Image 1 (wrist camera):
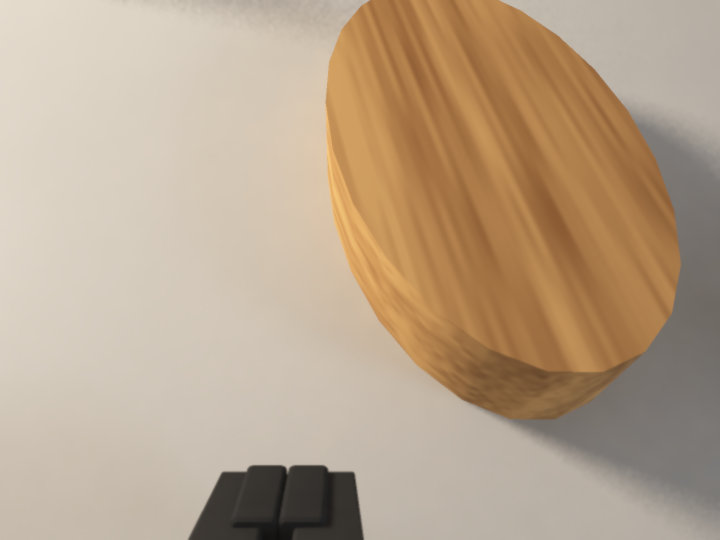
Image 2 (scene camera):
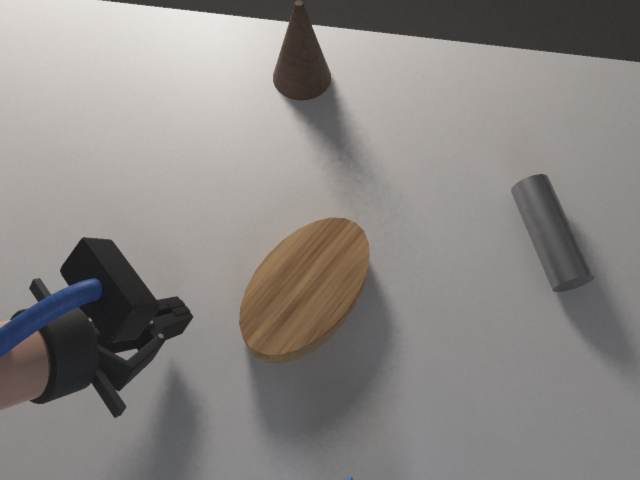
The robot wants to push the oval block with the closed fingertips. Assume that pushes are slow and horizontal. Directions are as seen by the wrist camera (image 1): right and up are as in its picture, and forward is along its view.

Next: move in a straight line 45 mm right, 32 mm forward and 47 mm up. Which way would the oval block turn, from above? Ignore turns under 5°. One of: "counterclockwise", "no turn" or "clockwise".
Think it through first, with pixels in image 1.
The push goes from [288, 526] to [490, 275].
In image 1, it goes mostly up.
The center of mass is at [474, 168]. Projected to the push's height, it's at [481, 144].
The push's line passes right of the center of mass.
Pushing up, right of the center of mass, turns it counterclockwise.
Answer: counterclockwise

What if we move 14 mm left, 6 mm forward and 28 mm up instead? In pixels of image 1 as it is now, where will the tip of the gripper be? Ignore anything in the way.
[224, 372]
